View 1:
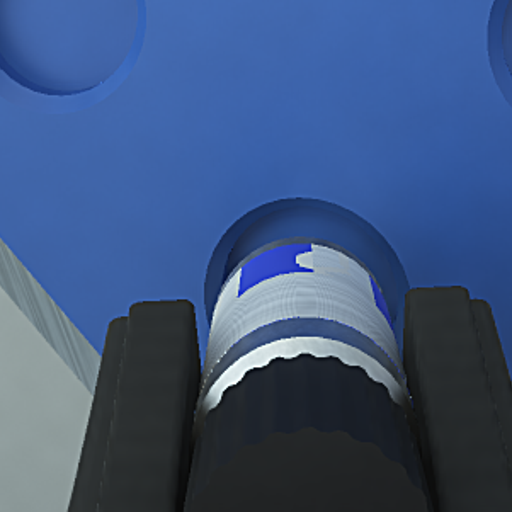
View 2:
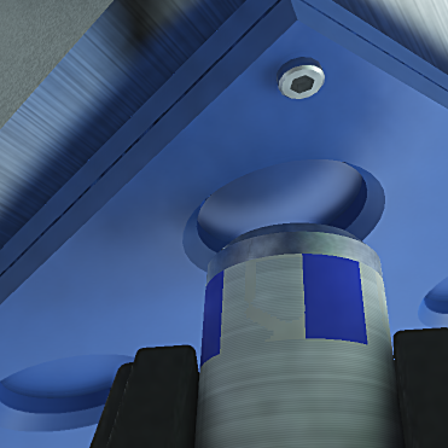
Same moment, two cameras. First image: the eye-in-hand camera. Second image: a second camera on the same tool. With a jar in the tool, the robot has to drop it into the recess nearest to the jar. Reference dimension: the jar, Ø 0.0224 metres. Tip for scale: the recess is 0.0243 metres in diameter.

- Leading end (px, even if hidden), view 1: (300, 320)
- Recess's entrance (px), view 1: (306, 302)
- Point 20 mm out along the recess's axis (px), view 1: (277, 397)
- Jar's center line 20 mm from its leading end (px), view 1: (303, 407)
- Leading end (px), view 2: (293, 254)
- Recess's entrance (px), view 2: (287, 225)
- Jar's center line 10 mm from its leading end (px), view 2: (296, 338)
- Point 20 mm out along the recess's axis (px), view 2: (323, 386)
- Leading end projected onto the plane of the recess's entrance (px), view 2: (287, 225)
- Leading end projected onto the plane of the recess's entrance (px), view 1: (306, 302)
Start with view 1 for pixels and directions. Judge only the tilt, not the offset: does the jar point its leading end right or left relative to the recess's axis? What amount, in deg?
9 degrees left
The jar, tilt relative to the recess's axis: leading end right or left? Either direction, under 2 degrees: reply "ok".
Left
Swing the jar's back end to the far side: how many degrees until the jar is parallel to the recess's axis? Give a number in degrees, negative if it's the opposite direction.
+8
